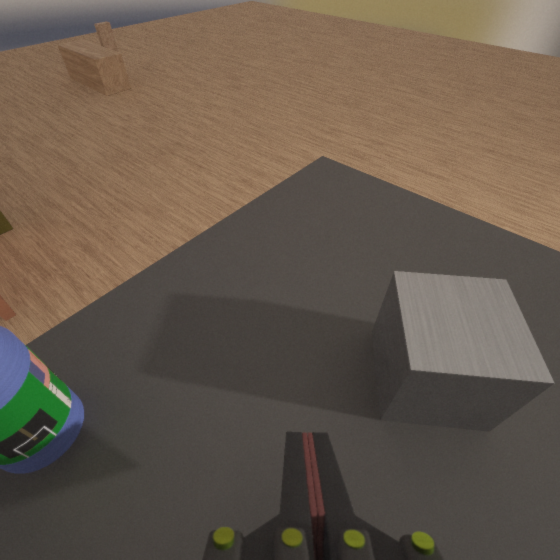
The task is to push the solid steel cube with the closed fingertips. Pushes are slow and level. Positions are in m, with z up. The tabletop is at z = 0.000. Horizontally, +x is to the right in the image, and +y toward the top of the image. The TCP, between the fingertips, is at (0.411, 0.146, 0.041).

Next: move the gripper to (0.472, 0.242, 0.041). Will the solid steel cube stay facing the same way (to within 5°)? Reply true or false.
false
